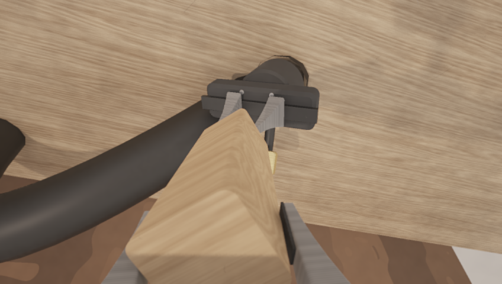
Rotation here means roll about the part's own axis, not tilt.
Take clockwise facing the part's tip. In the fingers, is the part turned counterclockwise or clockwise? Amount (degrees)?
31° clockwise

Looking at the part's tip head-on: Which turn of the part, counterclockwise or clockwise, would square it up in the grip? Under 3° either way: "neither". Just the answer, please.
Counterclockwise

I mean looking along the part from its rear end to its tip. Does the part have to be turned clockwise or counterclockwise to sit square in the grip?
Clockwise
